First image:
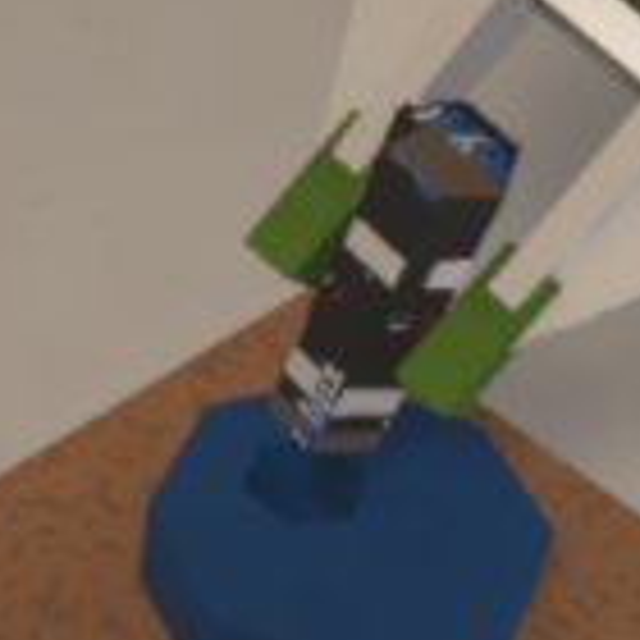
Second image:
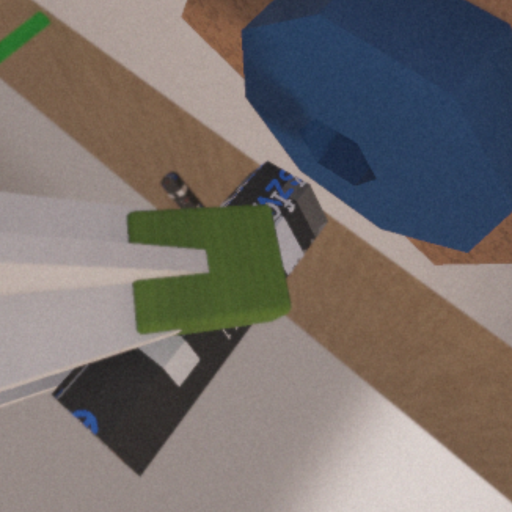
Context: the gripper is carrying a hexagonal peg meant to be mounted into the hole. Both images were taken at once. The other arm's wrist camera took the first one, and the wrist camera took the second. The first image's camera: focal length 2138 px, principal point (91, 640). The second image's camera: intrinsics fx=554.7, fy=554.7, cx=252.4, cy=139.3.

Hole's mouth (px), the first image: (304, 480)
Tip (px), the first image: (328, 406)
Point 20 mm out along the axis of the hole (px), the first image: (328, 373)
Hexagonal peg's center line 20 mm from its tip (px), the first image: (375, 307)
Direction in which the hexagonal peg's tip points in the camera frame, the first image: [-0.21, 0.54, 0.82]
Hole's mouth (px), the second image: (335, 153)
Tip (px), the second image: (286, 197)
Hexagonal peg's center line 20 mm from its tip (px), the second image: (219, 280)
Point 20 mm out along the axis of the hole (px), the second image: (269, 231)
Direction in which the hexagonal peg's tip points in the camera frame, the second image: [0.59, -0.63, 0.51]
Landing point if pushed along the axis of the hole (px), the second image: (329, 147)
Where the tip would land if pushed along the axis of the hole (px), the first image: (313, 475)

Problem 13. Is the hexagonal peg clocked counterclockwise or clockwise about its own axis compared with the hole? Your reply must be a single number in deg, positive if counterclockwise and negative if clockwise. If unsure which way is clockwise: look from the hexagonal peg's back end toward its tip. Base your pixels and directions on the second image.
-1

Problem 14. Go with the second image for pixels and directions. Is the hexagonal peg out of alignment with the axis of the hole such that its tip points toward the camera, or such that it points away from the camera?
Away

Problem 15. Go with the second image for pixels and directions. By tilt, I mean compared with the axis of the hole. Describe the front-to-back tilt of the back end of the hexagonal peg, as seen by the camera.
Leaning toward the camera

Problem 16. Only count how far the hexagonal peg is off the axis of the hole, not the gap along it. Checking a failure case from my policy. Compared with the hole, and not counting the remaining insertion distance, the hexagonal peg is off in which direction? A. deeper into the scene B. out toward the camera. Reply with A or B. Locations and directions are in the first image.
A

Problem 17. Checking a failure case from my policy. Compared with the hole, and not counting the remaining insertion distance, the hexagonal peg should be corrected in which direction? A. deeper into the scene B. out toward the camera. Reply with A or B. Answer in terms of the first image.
B
